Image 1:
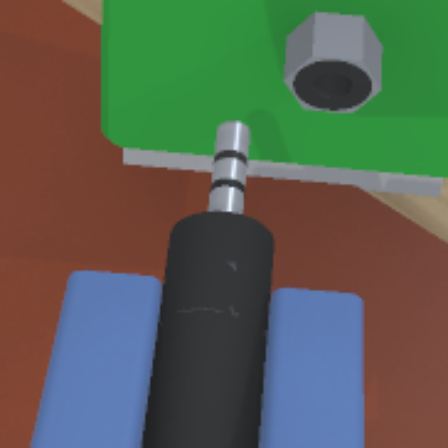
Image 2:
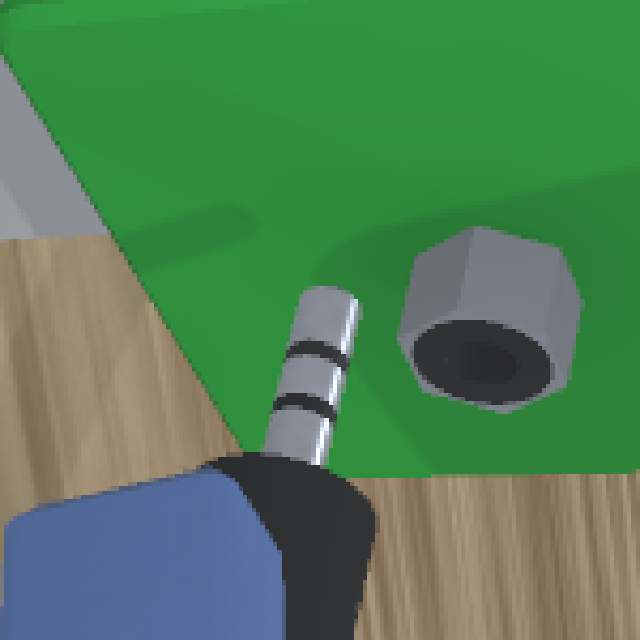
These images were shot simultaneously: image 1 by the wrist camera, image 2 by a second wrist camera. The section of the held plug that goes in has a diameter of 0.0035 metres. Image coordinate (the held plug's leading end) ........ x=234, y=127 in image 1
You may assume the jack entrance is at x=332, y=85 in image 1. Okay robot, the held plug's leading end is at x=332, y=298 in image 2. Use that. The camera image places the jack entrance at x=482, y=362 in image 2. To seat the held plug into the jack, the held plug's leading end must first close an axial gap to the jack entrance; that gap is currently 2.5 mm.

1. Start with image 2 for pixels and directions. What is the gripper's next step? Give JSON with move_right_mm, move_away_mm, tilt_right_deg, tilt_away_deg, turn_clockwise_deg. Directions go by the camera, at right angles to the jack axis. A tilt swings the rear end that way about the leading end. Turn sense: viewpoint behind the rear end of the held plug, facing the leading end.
{"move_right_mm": 9.2, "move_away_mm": 6.6, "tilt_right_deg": 0, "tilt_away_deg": 0, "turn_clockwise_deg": 0}
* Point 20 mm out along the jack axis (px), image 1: x=324, y=249
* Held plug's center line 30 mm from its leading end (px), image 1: x=206, y=390
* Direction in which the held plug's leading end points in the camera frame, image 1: [0.02, -0.71, 0.71]
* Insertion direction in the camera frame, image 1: [0.02, -0.71, 0.71]
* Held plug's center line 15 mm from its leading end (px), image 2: x=277, y=524
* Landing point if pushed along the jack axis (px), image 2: x=340, y=263
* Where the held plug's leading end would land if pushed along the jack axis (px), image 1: x=236, y=109
